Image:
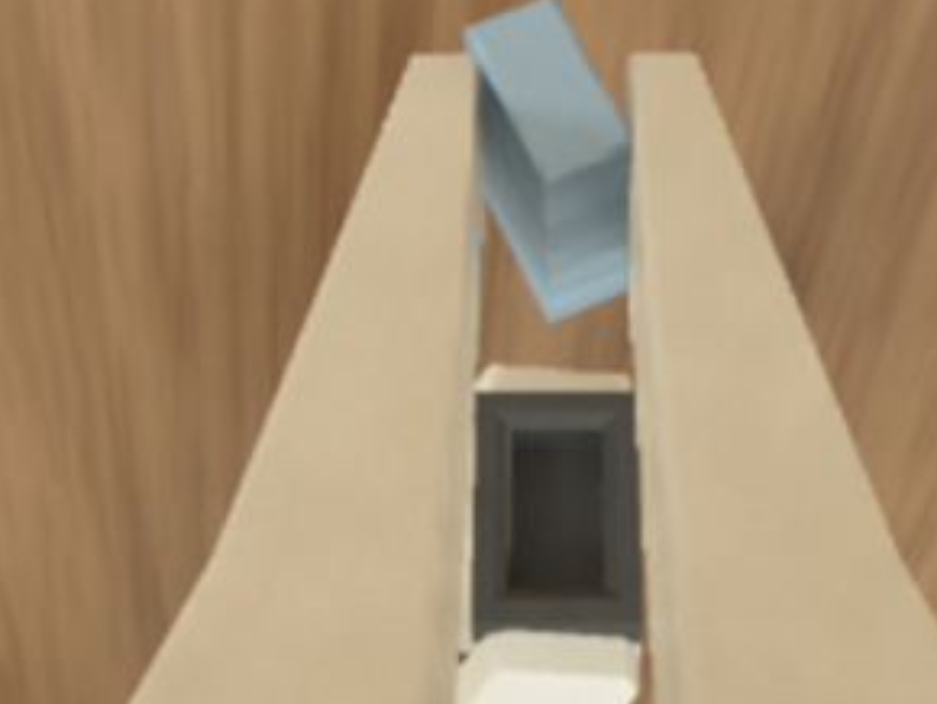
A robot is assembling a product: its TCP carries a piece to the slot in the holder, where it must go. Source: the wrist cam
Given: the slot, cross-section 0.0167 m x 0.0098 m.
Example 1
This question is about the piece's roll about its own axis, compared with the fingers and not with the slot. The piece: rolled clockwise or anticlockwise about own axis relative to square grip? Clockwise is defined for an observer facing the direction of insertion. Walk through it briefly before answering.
Across its tip, its midline runs from (517, 250) to (586, 222)
Square in the fingers, that would run from (514, 236) to (590, 236)
So it's rolled about 25° anticlockwise
=> anticlockwise
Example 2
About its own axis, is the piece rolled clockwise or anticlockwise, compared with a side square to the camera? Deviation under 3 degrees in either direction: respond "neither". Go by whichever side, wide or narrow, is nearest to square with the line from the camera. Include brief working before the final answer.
Across its tip, its midline runs from (517, 250) to (586, 222)
Square to the camera, that would run from (514, 237) to (590, 235)
So it's rolled about 23° anticlockwise
=> anticlockwise
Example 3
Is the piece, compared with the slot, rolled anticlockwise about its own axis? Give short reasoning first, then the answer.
Across its tip, its midline runs from (517, 250) to (586, 222)
Matched to the slot, that would run from (514, 236) to (590, 236)
So it's rolled about 25° anticlockwise
=> yes
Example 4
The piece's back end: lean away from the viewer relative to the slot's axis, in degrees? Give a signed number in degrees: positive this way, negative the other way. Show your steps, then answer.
If it were straight, the piece would be seen about 27° from end-on
It's seen about 27° from end-on
Its back end leans 27 - 27 = 0°
=> 0
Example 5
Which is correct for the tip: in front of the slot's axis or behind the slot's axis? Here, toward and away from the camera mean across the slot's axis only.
behind
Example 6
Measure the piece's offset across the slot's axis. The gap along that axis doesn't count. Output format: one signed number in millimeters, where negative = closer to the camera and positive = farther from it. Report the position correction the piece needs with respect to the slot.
-5.7
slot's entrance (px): (556, 502)
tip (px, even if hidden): (552, 236)
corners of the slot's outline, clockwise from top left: (509, 424), (602, 424), (605, 584), (507, 584)
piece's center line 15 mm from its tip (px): (549, 145)
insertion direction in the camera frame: [0.01, 0.54, 0.84]
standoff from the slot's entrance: 49.0 mm
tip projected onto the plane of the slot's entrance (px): (553, 449)
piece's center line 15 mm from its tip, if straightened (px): (551, 145)
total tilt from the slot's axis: 1 degree
